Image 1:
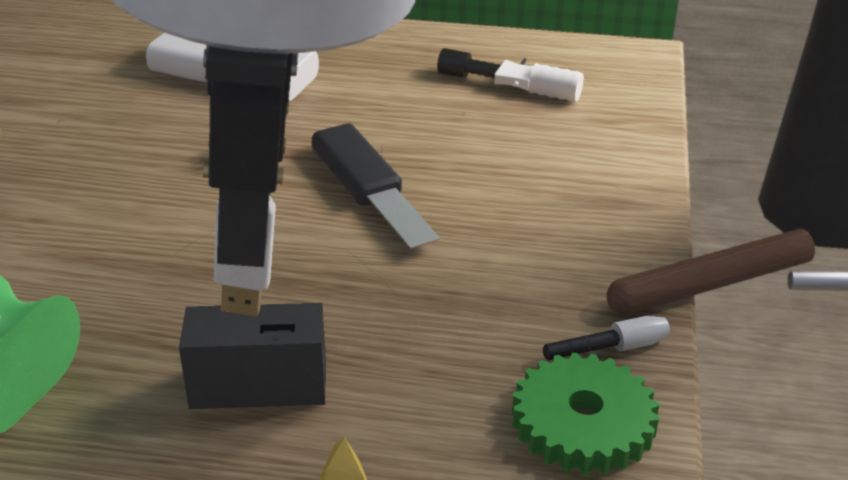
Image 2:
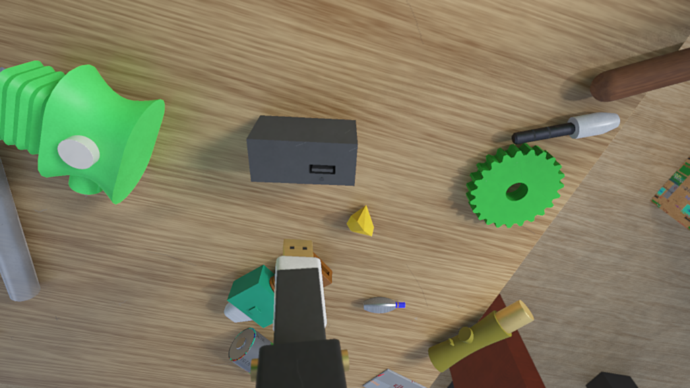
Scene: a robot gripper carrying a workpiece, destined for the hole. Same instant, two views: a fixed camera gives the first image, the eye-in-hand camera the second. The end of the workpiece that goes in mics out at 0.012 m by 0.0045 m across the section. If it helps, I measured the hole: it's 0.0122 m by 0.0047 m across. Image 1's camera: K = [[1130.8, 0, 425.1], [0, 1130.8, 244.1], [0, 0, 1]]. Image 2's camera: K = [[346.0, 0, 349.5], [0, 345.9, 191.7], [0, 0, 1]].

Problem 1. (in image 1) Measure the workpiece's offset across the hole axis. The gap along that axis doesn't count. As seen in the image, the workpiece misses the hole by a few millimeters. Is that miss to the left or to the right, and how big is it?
To the left, 11.6 mm
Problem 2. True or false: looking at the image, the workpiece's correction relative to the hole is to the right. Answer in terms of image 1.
True
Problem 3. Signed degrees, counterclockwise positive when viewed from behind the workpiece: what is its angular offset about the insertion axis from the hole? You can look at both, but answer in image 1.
-8
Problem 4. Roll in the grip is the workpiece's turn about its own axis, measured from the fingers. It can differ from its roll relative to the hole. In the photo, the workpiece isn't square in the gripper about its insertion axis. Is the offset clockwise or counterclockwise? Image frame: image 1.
Clockwise
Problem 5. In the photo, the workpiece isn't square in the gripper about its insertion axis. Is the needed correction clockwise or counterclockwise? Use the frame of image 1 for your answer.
Counterclockwise
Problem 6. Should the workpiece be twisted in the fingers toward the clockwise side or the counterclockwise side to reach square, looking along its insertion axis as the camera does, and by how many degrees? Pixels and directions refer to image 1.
the counterclockwise side, 8 degrees
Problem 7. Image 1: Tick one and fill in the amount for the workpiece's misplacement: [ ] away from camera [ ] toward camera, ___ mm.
Toward camera, 20.2 mm
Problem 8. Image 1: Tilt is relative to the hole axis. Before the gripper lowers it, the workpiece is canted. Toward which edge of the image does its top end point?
Right
